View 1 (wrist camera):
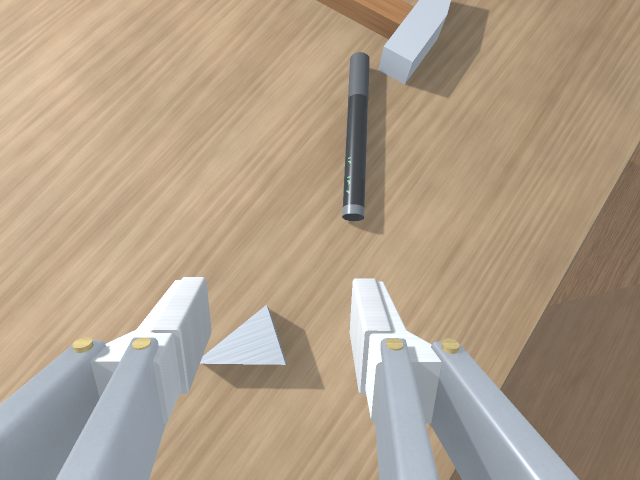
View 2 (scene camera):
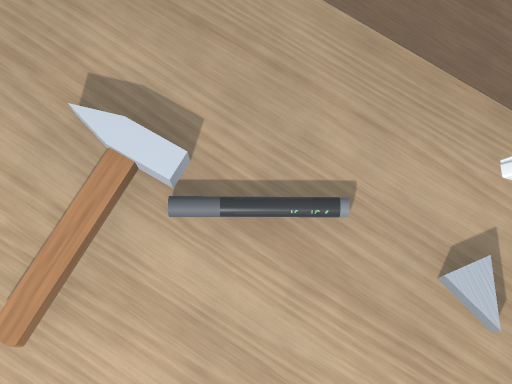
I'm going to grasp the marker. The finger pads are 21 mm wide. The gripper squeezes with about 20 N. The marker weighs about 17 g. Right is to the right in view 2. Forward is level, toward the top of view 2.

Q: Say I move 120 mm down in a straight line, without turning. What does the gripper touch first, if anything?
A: The triangular steel block
